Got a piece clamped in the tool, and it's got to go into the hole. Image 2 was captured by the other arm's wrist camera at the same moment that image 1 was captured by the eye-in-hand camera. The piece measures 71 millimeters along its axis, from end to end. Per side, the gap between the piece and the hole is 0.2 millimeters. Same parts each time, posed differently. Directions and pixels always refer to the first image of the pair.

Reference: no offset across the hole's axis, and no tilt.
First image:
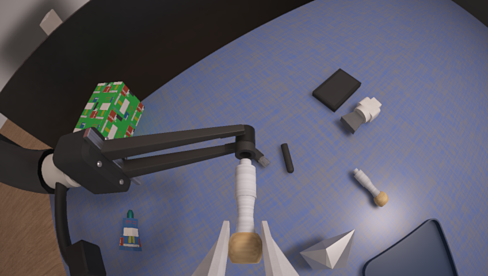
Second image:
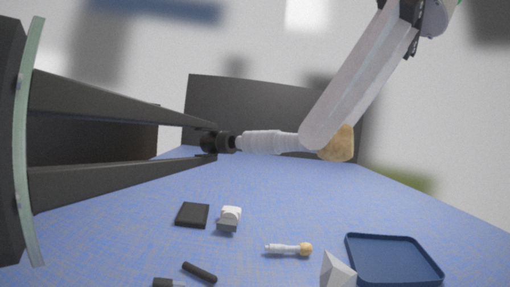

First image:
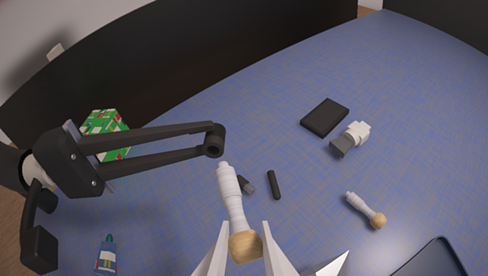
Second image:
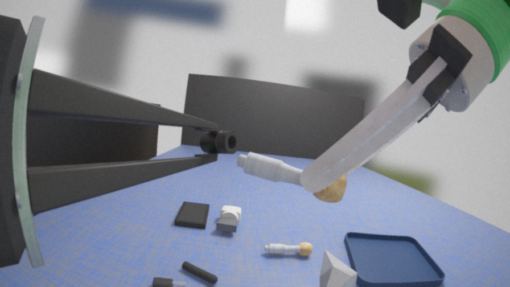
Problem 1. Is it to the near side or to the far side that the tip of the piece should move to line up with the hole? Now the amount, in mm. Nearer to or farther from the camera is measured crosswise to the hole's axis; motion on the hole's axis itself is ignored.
9.9 mm to the near side
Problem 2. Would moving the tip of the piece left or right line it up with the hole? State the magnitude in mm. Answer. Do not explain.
8.0 mm left
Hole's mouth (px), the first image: (212, 150)
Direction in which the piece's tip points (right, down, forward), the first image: [-0.27, -0.74, 0.61]
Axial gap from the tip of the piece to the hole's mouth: 2.6 mm
